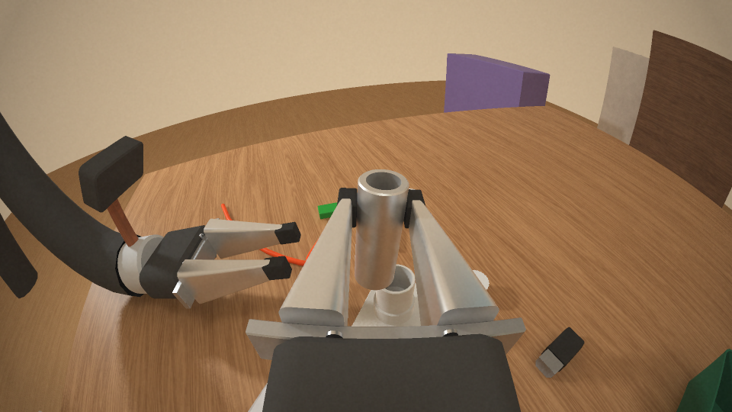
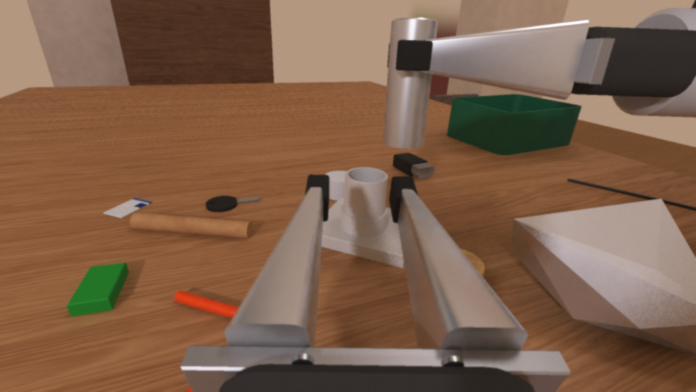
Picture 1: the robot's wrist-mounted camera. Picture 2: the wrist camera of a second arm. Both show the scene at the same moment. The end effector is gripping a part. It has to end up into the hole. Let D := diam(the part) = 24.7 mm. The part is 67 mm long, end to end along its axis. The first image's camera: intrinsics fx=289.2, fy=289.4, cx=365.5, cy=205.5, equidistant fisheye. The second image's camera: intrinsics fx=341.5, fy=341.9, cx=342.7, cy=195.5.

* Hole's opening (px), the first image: [395, 278]
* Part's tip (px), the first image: [374, 274]
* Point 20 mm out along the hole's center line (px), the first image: [396, 259]
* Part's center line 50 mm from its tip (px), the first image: [380, 209]
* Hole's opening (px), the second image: [366, 174]
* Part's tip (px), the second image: [402, 144]
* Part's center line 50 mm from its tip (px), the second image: [411, 55]
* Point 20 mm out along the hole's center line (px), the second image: [368, 146]
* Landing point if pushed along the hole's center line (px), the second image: [398, 184]
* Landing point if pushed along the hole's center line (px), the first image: [374, 300]
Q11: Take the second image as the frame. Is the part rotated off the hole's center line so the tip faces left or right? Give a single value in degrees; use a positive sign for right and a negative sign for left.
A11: 1
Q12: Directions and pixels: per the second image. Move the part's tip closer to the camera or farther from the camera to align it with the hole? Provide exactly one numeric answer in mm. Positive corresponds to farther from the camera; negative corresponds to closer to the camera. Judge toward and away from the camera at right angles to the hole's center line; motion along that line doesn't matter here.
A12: 12.8
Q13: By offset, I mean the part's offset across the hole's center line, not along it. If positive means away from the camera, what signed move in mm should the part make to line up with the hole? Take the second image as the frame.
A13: +12.8 mm
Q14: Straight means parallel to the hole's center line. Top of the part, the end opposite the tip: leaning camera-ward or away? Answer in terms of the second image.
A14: Away
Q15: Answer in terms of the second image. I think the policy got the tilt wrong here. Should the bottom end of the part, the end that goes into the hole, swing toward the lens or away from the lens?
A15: away
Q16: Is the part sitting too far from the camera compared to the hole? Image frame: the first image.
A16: No
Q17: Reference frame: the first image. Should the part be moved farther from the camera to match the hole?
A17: Yes
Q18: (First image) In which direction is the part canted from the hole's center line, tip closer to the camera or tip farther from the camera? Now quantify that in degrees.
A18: 0 deg
